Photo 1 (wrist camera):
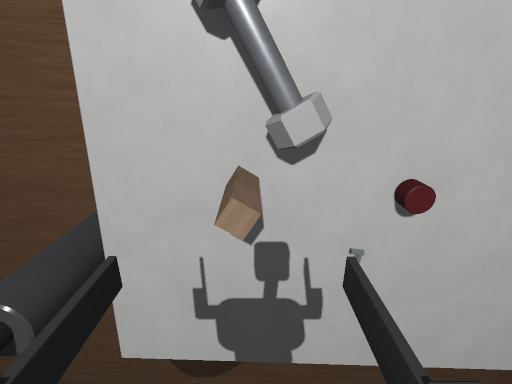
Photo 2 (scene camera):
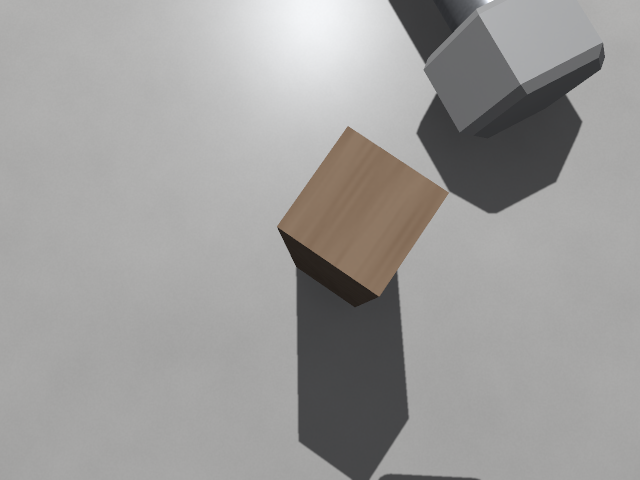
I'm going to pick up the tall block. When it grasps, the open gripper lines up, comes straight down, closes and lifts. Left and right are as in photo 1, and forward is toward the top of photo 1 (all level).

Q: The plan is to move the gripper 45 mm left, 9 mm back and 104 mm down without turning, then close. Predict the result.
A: A finger hits the tall block on the way in.

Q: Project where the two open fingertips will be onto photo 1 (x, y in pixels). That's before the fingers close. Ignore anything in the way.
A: [127, 203] and [252, 204]

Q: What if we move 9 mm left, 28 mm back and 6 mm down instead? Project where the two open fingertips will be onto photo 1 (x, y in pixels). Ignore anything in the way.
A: [118, 307] and [318, 307]

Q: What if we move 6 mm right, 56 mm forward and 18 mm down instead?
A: [131, 148] and [358, 150]

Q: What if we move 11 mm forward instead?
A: [116, 251] and [346, 251]

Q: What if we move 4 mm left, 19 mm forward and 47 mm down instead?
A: [143, 197] and [317, 198]

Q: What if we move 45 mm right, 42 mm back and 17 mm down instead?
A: [221, 311] and [401, 311]

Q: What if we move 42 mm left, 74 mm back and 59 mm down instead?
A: [118, 302] and [256, 302]

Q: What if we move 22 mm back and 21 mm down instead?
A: [143, 279] and [328, 279]

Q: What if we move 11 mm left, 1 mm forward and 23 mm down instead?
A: [120, 244] and [312, 244]
